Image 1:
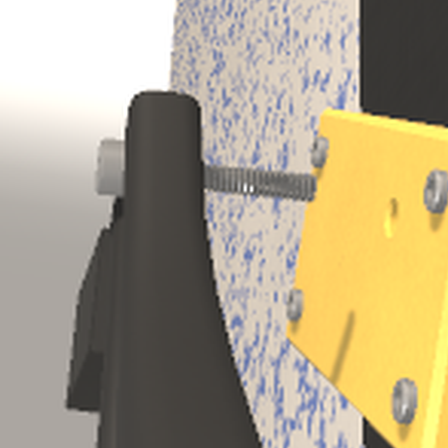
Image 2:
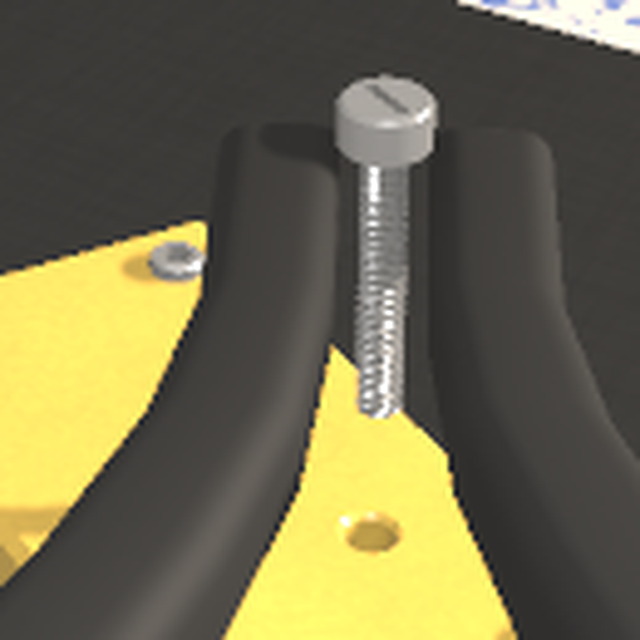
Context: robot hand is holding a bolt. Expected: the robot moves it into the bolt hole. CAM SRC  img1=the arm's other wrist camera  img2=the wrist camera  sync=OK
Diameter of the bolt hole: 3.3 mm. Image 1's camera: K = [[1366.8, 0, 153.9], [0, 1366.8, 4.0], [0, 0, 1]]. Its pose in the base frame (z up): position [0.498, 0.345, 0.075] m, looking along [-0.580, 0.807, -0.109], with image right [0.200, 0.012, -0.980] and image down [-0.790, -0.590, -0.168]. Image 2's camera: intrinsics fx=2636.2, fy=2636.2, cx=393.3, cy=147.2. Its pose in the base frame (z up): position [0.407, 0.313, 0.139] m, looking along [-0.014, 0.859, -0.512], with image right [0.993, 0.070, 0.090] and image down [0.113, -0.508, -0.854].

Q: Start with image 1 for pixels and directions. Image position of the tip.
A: (313, 188)
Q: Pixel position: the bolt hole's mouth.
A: (391, 217)
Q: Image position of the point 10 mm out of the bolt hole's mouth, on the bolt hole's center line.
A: (295, 202)
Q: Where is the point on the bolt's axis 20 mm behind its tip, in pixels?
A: (120, 168)
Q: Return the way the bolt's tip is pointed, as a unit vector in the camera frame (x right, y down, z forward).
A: [0.99, 0.11, 0.07]
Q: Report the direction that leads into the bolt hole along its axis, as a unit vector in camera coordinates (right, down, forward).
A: [0.98, 0.17, 0.11]
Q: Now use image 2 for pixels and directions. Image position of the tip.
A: (378, 405)
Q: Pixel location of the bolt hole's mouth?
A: (369, 531)
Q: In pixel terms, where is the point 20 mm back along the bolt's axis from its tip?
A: (385, 131)
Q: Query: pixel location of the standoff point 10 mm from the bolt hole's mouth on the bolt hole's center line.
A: (383, 404)
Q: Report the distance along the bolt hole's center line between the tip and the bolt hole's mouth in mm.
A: 7.8 mm
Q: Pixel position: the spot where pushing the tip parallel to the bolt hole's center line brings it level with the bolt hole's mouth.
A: (368, 503)
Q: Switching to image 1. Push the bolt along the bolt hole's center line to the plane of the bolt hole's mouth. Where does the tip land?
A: (386, 200)
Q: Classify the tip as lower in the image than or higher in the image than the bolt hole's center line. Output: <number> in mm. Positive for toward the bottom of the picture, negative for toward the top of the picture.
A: -1.7
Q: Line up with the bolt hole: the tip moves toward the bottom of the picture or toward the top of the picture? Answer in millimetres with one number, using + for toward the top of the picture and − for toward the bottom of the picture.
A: -1.7
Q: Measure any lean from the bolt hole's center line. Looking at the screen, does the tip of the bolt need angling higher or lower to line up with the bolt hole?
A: Lower
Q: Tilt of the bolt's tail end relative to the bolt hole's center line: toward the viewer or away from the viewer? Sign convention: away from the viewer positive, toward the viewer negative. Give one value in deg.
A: +2
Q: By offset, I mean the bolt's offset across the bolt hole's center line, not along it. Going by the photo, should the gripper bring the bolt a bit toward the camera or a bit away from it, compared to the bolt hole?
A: A bit toward the camera, 2.3 mm.
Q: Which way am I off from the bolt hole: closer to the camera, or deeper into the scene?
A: Deeper into the scene.
